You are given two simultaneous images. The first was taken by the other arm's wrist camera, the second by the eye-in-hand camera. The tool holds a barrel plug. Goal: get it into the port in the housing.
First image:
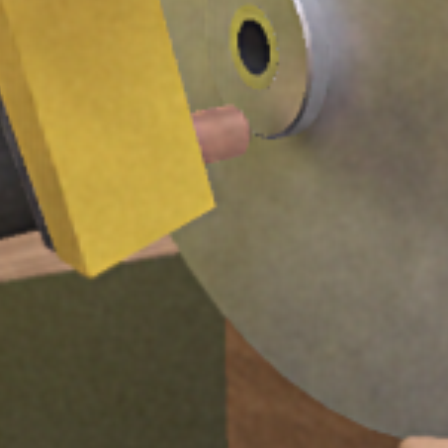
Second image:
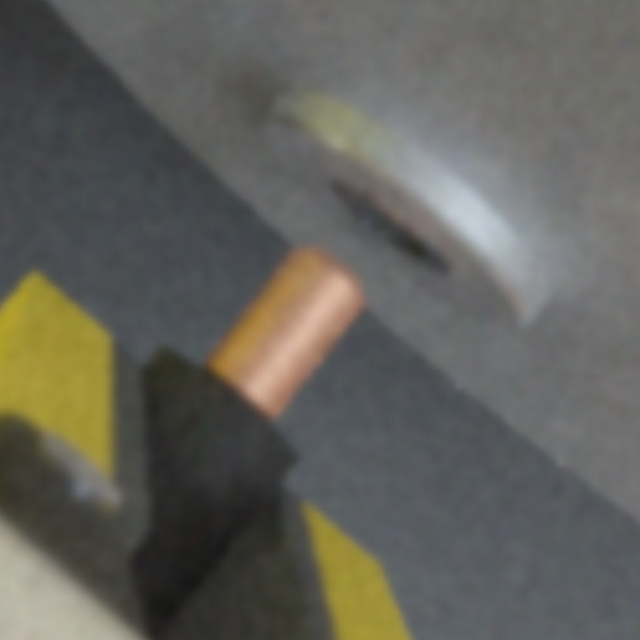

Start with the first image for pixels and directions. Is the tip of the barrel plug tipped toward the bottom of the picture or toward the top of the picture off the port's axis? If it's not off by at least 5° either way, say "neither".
neither

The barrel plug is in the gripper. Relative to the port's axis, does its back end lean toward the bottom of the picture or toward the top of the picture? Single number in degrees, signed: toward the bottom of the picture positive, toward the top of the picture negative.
0

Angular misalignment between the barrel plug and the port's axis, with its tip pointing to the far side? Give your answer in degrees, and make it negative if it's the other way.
0
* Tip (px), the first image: [240, 129]
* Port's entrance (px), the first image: [253, 47]
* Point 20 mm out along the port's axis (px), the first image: [85, 78]
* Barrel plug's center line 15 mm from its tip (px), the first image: [116, 156]
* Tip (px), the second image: [337, 266]
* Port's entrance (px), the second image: [389, 225]
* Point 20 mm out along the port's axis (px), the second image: [181, 487]
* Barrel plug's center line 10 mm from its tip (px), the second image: [238, 390]
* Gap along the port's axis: 2.3 mm
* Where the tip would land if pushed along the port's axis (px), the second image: [360, 238]
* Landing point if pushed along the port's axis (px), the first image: [258, 125]
